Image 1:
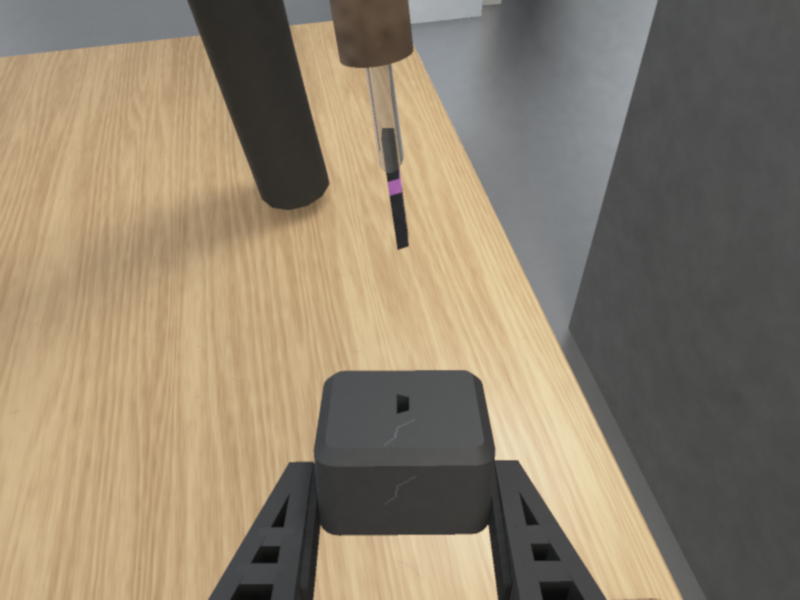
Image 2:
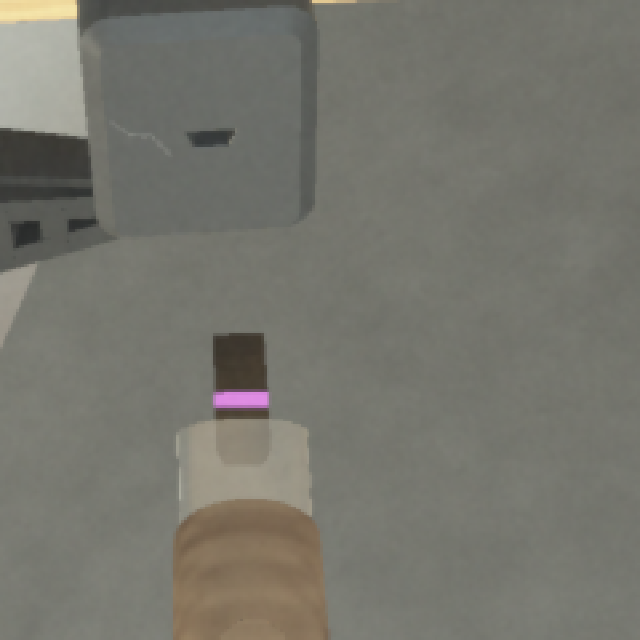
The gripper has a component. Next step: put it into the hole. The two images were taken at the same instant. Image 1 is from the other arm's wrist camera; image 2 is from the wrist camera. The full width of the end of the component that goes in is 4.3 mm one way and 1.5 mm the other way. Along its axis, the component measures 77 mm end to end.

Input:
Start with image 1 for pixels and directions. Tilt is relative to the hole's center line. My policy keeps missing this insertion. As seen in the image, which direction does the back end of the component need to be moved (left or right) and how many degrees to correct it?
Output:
Right, 7 degrees
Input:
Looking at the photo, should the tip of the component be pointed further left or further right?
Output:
It should be pointed further left.
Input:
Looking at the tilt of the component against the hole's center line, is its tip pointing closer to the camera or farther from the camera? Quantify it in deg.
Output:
Farther, 4 deg
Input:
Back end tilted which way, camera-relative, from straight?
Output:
Toward the camera.
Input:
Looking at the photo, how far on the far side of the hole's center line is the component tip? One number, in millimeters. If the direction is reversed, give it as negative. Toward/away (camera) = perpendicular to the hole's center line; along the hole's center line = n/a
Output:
0.0
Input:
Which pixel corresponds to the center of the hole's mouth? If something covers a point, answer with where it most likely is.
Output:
(403, 403)
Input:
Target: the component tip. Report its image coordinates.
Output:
(403, 242)
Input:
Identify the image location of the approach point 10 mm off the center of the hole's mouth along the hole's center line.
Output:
(403, 349)
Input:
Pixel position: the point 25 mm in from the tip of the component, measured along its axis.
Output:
(375, 48)
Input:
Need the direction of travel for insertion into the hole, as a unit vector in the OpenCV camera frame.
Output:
[0.00, 0.87, 0.50]
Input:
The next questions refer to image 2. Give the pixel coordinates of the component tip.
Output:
(238, 340)
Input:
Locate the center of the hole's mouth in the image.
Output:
(210, 139)
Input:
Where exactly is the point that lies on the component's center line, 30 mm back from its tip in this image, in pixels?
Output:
(249, 594)
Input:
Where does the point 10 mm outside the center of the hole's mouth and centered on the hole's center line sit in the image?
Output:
(220, 207)
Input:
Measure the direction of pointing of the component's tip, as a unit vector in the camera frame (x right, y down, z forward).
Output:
[-0.04, -0.66, 0.75]
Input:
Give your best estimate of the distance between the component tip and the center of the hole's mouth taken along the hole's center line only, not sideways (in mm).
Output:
27.4 mm
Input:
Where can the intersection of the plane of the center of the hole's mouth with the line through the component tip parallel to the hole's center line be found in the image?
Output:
(211, 138)
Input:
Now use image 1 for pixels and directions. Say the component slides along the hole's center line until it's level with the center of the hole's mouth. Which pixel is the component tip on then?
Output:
(402, 403)
